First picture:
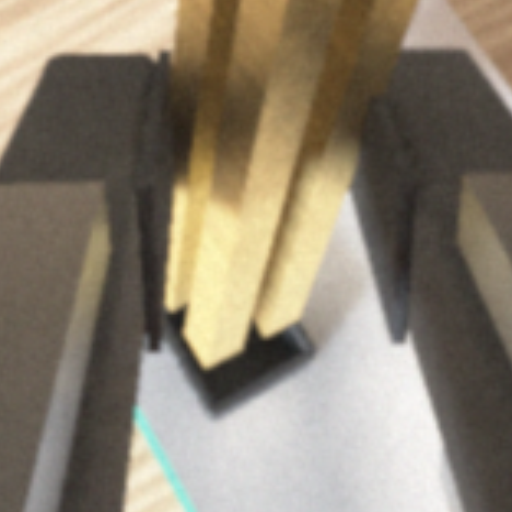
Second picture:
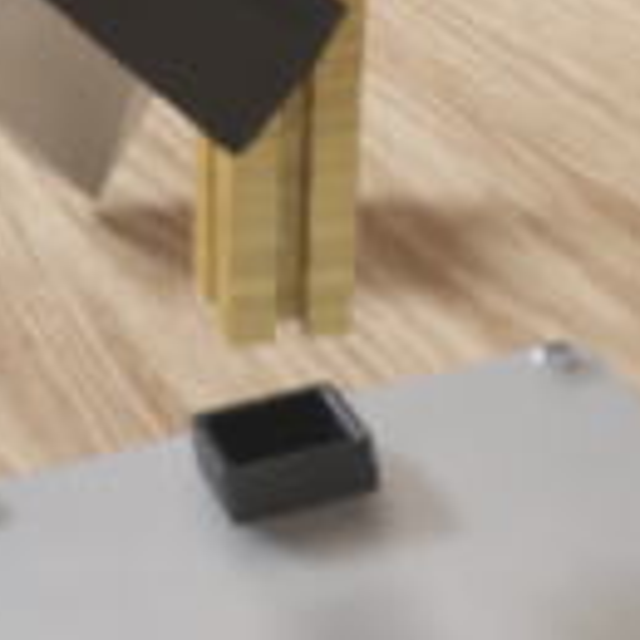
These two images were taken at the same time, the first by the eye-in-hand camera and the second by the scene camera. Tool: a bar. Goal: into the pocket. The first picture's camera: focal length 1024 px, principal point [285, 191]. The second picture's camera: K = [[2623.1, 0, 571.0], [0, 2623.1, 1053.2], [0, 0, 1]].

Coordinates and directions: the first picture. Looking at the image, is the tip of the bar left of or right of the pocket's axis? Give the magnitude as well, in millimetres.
Left, 1.2 mm

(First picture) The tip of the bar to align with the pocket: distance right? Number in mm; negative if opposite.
+1.2

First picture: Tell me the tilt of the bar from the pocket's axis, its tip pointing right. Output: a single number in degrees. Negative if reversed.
-6

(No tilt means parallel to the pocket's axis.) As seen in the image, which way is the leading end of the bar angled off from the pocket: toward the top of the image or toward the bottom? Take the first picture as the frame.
bottom

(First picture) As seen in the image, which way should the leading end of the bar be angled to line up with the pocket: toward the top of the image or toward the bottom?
top

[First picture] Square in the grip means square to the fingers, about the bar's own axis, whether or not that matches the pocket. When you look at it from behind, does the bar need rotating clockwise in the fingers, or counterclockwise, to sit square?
clockwise

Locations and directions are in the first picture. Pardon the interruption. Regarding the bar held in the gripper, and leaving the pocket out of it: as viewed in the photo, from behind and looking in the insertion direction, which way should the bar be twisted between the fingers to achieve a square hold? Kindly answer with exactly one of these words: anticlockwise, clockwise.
clockwise
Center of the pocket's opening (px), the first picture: [234, 331]
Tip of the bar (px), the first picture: [225, 298]
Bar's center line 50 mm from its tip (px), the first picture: [276, 77]
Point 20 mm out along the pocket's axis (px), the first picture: [233, 299]
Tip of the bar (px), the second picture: [272, 306]
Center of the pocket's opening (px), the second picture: [279, 425]
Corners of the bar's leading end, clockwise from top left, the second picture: [195, 279], [314, 266], [351, 334], [229, 349]
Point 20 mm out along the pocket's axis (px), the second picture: [252, 271]
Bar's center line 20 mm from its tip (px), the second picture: [275, 153]
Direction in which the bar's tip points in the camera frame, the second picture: [-0.10, 0.66, 0.74]
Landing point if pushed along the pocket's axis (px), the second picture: [292, 421]
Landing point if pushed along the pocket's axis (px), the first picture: [226, 322]
